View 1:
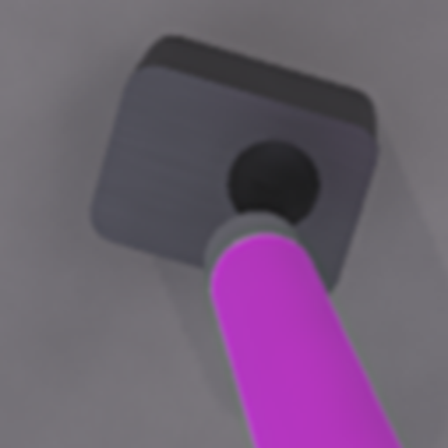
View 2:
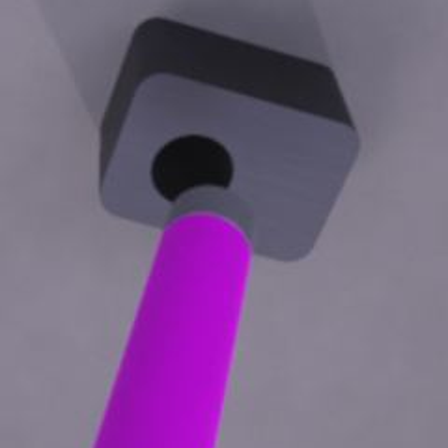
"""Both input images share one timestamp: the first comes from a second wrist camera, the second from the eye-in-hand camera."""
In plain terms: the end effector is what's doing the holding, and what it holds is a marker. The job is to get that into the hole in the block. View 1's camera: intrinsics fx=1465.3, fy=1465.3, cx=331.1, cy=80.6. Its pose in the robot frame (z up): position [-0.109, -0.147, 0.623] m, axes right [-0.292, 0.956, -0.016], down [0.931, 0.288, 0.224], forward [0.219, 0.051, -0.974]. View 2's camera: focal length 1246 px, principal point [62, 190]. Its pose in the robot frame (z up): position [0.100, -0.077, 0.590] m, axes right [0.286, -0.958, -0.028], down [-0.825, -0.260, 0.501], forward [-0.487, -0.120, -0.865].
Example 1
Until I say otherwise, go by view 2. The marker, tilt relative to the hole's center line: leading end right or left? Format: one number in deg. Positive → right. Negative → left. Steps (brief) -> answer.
Leading end at [212, 222]
50 mm back along its center line: [174, 371]
If it were straight, that would be at [235, 380]
The difference has a component of 59.1 px left
At about 6.04 px/mm, that's 59.1 / 6.04 = 9.8 mm
Its tail end leans asin(9.8 / 50) = 11° that way, so its leading end points right
Final answer: 11

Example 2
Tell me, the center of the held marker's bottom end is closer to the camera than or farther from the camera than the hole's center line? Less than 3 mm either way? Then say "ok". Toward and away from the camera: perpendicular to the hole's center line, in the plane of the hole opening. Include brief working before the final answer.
View 2: leading end at [212, 222], hole at [192, 171]
View 1: leading end at [253, 258], hole at [273, 185]
Let g be the gap along the axis, d the offset away from view 2's camera, and s the offset to the right in view 2
s ≈ 2.7 mm
In view 2 it looks 10.8 mm out along the axis: 0.49 g + 0.87 d - 0.01 s = 10.8
In view 1 it looks 13.4 mm out along the axis: 0.3 g - 0.9 d + 0.33 s = 13.4
Solving: g = 29.4 mm, d = -4.1 mm
Final answer: Closer

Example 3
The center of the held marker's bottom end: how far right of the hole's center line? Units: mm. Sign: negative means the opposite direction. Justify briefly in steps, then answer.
Leading end at [212, 222], hole at [192, 171]
Gap along the axis ≈ 29.4 mm
Pushed straight in, it lands at [202, 153]
Its miss has a component of 12.3 px right
Scale that way ≈ 4.53 px/mm
Offset = 12.3 / 4.53 = 2.7 mm
Final answer: 2.7
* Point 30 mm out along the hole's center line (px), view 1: [264, 234]
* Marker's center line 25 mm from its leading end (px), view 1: [274, 313]
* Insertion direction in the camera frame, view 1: [0.02, -0.22, 0.97]
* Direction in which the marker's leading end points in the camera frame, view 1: [-0.19, -0.24, 0.95]
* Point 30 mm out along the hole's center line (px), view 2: [201, 243]
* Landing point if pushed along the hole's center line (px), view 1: [263, 207]
